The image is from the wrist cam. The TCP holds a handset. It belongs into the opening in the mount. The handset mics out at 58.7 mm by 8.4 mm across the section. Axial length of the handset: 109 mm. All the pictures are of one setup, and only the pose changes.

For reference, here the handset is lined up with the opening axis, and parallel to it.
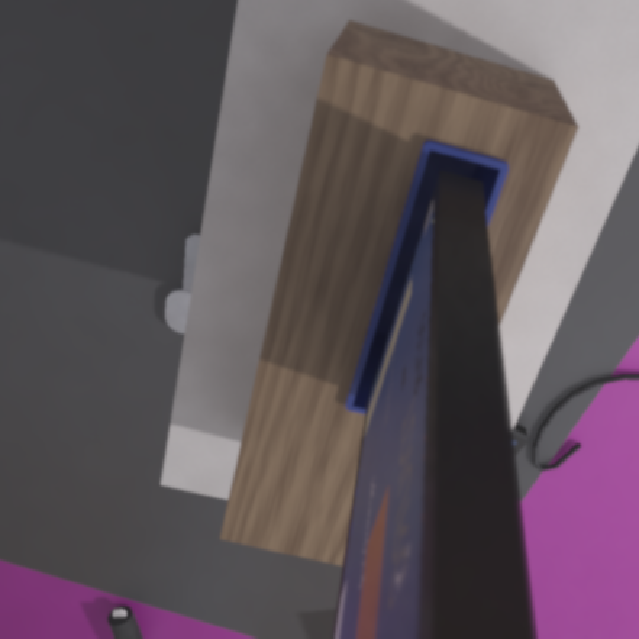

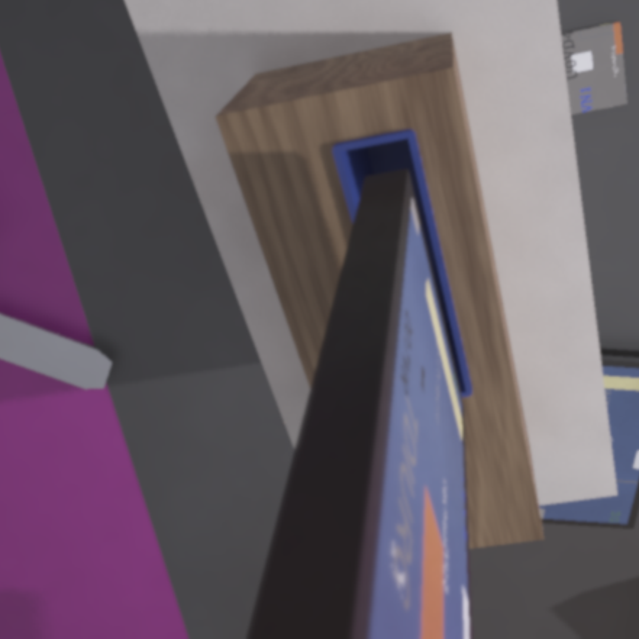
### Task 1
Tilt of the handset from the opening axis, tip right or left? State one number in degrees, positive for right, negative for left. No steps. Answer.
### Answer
0

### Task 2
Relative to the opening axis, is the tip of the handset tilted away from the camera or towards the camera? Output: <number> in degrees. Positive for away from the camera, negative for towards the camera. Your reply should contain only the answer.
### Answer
0

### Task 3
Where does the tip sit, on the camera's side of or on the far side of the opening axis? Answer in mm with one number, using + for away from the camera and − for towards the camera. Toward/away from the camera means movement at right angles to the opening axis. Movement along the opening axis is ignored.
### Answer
-0.7

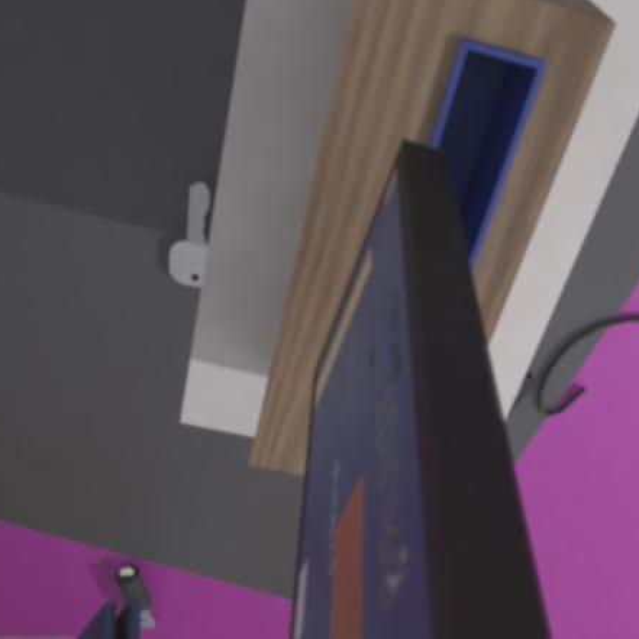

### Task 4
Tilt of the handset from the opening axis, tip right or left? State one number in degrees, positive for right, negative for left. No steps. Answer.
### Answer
-3

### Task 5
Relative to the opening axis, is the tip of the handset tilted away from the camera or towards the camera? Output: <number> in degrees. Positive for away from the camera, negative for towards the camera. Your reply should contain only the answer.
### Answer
-3

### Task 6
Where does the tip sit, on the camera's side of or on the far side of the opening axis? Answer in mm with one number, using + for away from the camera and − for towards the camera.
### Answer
+9.5

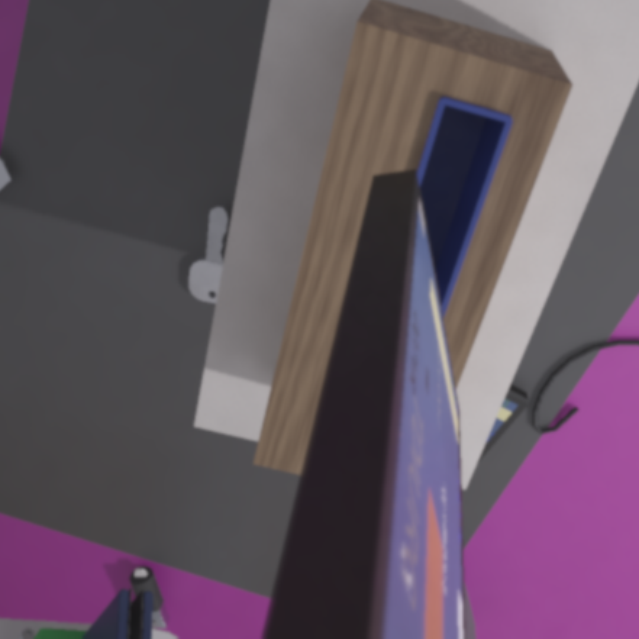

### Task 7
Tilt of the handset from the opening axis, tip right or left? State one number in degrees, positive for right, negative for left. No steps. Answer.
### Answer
0

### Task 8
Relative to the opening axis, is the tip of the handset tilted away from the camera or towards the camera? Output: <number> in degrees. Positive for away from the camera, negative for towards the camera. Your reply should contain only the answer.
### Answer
0

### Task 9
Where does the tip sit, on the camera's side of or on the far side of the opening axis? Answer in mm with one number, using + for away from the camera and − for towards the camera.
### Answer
+1.4

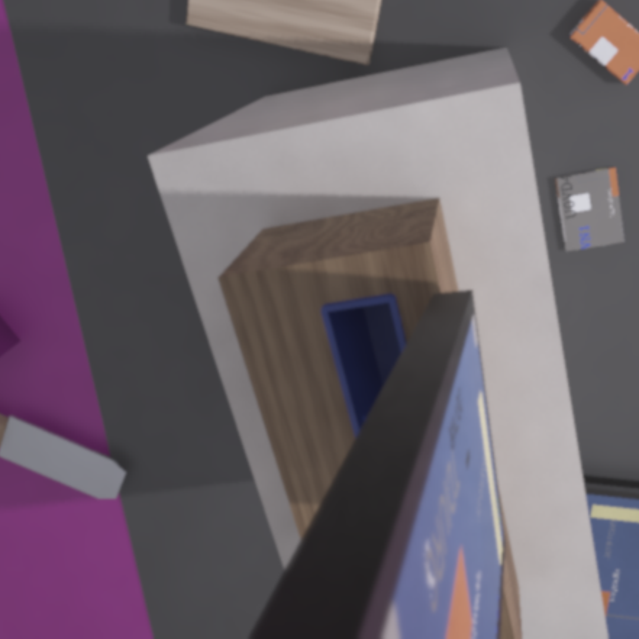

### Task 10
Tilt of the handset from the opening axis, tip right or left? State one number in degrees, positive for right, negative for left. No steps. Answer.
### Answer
+5

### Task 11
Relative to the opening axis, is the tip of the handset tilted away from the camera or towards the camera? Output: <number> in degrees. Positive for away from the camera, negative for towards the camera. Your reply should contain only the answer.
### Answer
+9

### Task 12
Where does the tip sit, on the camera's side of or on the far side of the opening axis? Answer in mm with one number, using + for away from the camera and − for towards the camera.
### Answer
-10.2

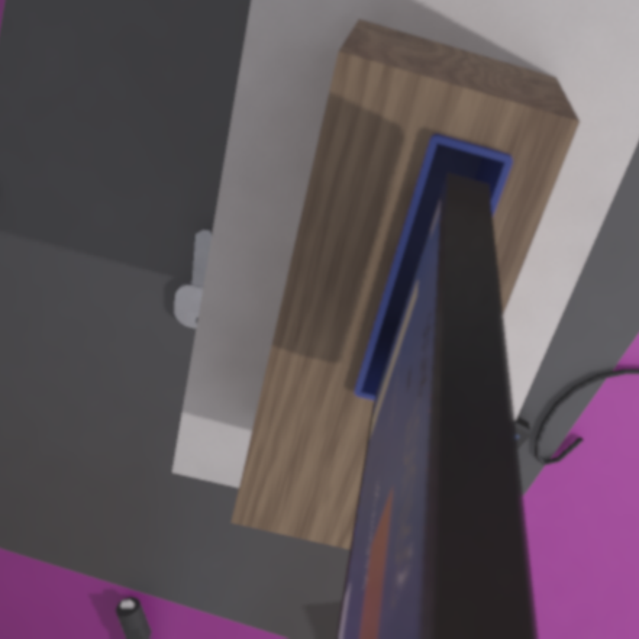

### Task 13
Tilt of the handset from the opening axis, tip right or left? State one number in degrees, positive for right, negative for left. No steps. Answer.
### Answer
+1

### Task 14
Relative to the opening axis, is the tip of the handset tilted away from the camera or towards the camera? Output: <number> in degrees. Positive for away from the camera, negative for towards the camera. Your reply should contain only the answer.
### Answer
0

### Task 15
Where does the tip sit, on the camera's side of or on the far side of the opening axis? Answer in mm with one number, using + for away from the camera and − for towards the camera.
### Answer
-0.3

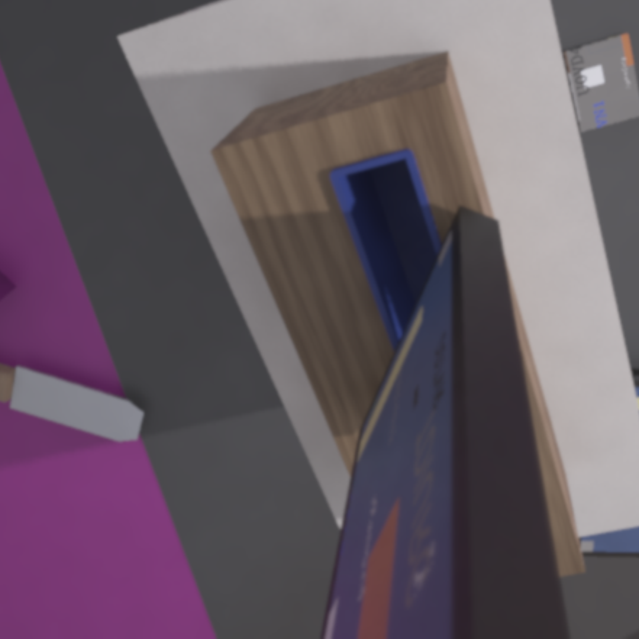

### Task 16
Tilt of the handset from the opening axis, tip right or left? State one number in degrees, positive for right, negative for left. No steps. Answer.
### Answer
0

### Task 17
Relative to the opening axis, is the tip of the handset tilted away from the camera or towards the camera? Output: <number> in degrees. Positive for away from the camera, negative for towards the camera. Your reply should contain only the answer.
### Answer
+2

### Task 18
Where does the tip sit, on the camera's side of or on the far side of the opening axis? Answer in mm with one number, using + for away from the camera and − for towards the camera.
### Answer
+4.8

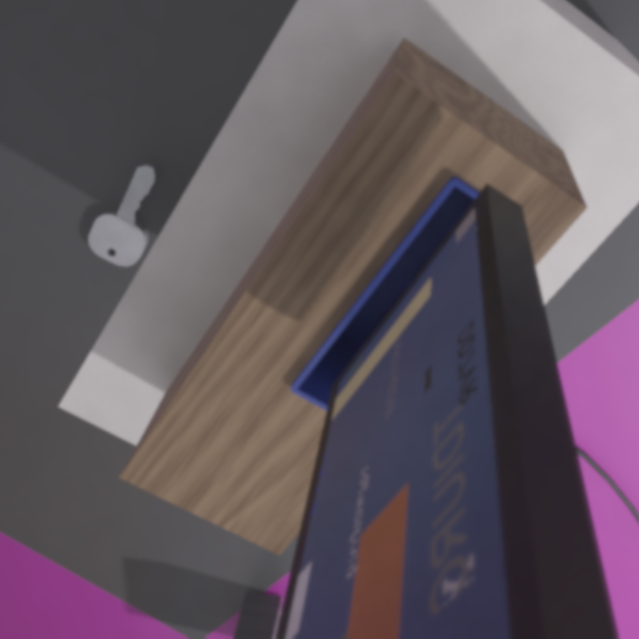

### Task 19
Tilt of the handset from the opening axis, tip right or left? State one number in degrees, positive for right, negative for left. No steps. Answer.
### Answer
0

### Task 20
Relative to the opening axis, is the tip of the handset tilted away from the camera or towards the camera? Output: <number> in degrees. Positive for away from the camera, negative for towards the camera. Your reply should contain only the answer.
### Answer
0

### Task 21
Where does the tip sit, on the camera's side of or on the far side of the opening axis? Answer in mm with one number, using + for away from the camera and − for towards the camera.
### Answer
-8.6
